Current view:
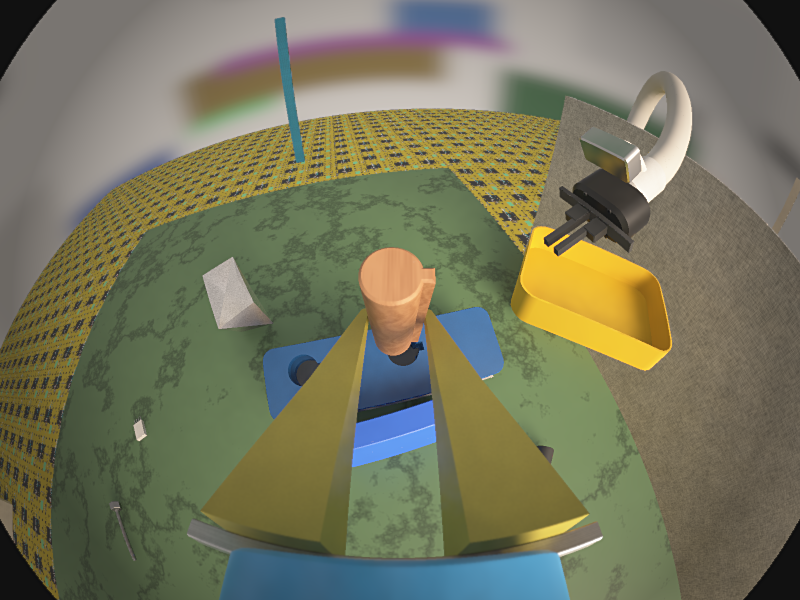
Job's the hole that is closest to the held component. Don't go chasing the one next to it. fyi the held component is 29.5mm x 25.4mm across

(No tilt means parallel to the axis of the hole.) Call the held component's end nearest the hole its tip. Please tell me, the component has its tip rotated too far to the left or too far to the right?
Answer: Too far to the right.

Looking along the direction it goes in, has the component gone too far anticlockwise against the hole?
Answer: No

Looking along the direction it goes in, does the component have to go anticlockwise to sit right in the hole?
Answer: Yes

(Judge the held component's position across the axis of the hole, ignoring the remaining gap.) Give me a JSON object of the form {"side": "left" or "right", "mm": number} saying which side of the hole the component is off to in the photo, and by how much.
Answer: {"side": "left", "mm": 9.6}

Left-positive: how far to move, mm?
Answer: -9.6 mm
